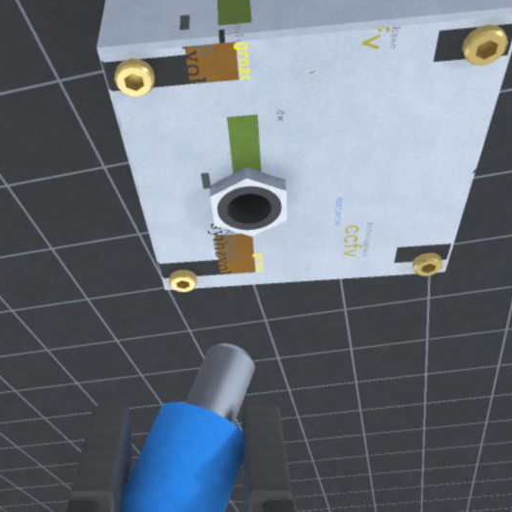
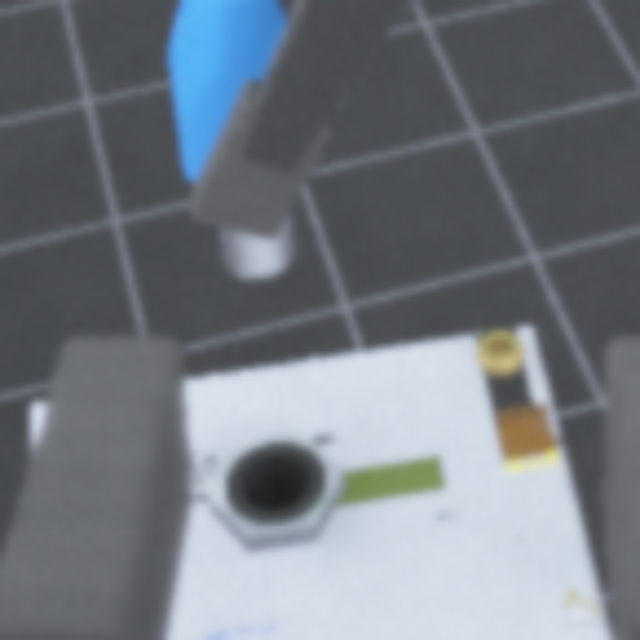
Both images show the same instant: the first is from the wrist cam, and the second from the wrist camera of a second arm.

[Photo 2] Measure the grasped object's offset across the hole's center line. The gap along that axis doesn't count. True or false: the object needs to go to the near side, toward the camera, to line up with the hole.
True

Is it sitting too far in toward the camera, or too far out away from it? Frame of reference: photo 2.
Too far out away from it

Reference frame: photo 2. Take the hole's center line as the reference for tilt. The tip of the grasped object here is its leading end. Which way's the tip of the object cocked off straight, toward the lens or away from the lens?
Toward

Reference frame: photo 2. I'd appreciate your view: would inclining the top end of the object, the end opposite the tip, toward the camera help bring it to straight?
Yes
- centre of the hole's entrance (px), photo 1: (249, 208)
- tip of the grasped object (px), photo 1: (233, 353)
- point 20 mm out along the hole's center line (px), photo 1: (253, 287)
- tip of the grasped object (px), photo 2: (260, 268)
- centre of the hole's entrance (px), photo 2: (275, 482)
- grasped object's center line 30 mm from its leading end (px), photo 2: (231, 36)
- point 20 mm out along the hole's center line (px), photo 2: (260, 378)
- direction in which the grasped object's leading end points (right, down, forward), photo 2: [0.09, 0.97, 0.23]
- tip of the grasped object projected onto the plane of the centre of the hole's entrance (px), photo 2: (287, 455)
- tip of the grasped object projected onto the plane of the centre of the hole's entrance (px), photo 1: (229, 204)

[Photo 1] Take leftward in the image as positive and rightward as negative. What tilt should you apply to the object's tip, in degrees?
21°

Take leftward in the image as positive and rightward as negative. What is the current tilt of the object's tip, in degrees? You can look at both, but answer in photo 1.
-21°
